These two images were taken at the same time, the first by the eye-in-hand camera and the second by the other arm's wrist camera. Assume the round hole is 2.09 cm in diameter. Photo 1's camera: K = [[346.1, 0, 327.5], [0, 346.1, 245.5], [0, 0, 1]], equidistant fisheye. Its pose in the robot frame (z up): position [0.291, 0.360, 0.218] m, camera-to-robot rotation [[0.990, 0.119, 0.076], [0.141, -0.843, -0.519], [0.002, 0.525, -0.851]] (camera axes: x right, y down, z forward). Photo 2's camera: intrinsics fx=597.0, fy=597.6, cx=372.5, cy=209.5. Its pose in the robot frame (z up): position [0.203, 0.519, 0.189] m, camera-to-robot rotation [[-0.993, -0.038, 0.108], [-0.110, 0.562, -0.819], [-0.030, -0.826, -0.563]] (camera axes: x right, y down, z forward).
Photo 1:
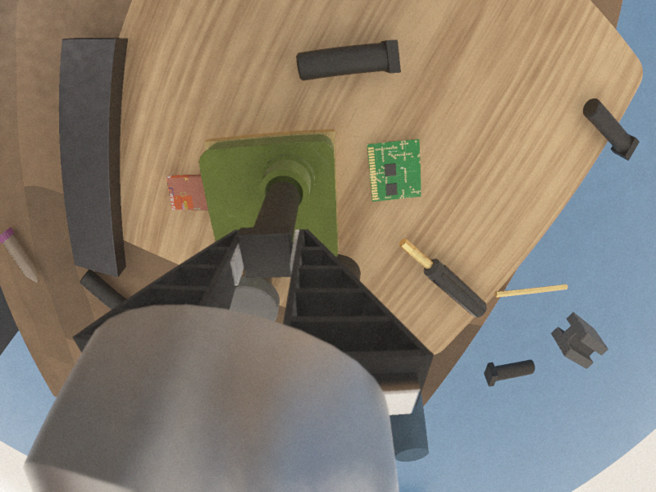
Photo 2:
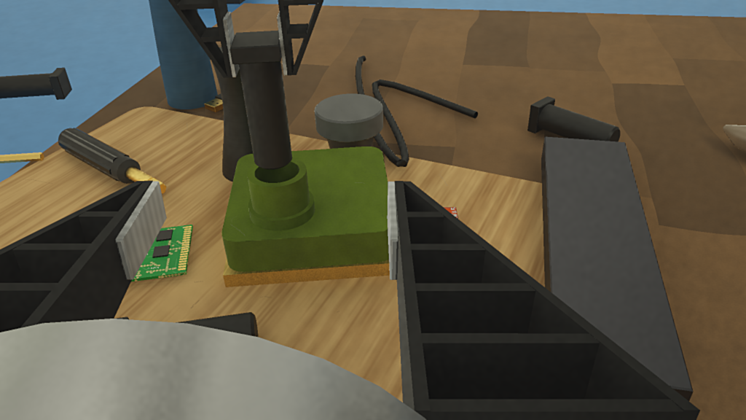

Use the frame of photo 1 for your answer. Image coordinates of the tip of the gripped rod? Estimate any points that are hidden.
(283, 196)
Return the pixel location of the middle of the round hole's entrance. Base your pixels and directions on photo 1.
(283, 194)
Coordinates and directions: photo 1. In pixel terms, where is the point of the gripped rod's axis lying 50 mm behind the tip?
(269, 247)
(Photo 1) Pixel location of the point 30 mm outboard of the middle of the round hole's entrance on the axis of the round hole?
(276, 219)
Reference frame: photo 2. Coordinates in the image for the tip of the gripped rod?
(273, 161)
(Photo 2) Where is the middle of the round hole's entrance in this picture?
(276, 171)
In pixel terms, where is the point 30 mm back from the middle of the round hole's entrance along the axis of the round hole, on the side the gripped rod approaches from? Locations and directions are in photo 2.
(268, 112)
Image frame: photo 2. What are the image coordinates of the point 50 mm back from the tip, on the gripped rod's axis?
(258, 55)
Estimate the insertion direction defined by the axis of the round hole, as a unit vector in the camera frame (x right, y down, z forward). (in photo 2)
[0.03, 0.83, 0.56]
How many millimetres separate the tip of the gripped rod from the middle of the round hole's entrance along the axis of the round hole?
6.1 mm
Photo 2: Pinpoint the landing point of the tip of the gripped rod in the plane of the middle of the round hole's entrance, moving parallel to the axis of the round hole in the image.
(275, 172)
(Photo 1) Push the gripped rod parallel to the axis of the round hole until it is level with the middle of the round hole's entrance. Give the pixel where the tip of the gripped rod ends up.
(284, 191)
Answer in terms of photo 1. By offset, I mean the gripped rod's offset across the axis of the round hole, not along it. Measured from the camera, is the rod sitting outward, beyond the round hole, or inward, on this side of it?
Inward
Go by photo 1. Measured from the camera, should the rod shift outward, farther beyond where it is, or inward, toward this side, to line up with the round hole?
Outward
